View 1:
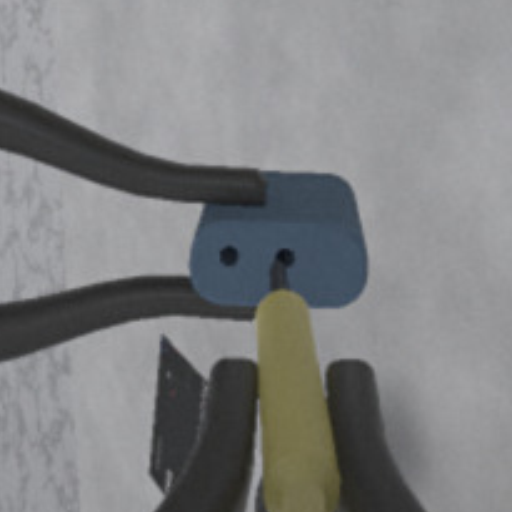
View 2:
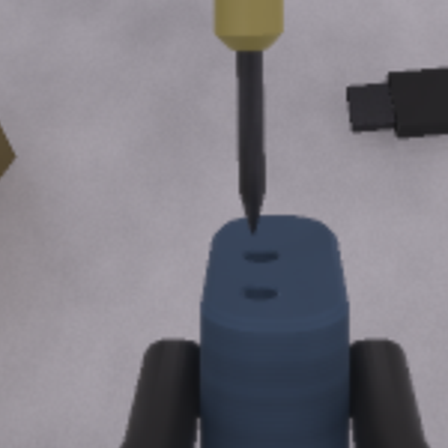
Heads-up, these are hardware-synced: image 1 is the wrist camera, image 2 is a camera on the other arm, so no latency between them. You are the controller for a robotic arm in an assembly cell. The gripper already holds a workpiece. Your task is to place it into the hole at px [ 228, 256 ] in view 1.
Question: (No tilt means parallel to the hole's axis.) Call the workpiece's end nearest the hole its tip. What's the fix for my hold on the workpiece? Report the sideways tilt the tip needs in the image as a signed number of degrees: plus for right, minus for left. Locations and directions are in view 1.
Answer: 4°
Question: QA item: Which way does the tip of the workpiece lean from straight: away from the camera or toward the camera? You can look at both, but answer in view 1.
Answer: The tip leans 2° away from the camera.
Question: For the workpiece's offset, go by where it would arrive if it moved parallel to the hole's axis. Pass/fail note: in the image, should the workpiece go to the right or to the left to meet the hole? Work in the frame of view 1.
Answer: To the left
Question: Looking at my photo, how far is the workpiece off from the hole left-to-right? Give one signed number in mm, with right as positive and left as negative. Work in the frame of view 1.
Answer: +9.1 mm
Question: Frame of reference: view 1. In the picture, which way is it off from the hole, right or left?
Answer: right
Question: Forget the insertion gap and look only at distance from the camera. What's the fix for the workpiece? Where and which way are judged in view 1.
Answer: Move it away from the camera.
